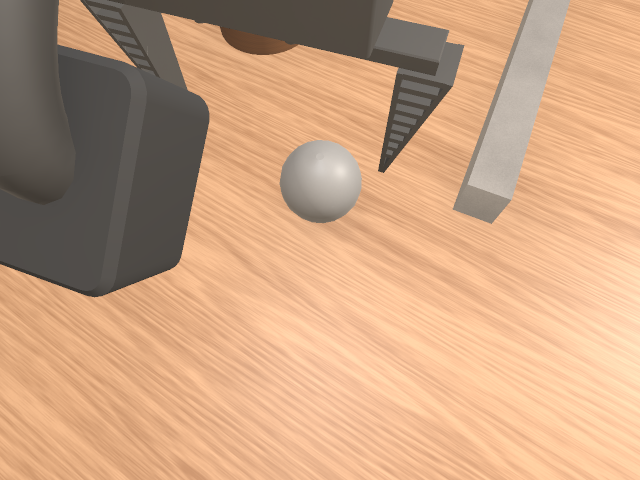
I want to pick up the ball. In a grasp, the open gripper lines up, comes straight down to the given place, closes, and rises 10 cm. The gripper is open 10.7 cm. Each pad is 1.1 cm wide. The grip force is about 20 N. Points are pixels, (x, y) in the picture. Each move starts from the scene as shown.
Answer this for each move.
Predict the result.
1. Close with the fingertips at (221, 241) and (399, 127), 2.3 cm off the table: It's held firmly, and lifts cleanly.
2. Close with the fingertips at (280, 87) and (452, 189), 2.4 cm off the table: The fingers miss it, and close on air.
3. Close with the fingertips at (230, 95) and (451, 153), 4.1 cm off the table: The fingers miss it, and close on air.
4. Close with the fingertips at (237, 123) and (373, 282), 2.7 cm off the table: It slips out of the fingers as they lift.
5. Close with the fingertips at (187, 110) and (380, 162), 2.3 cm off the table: A finger catches its edge, and pushes it aside.
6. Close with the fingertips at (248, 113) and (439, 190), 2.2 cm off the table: A finger catches its edge, and pushes it aside.
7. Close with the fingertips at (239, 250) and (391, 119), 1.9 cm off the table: It's held firmly, and lifts cleanly.
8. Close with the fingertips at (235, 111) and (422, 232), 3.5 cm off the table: It slips out of the fingers as they lift.
